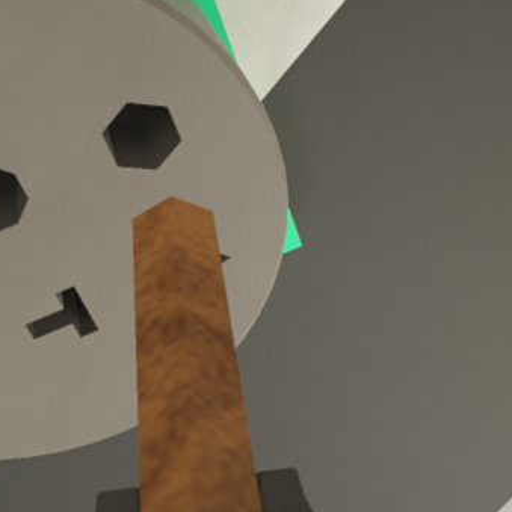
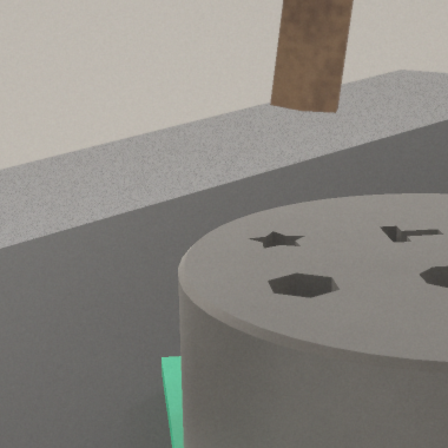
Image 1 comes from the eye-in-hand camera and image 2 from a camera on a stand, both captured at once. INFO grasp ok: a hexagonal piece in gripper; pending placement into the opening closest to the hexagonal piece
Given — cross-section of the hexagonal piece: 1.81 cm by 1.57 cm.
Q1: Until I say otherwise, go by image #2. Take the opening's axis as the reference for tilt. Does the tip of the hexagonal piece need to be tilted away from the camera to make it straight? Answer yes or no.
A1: yes

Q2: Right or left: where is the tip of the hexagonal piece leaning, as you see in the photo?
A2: left

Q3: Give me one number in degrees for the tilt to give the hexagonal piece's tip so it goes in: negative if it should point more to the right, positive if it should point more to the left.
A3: -7°
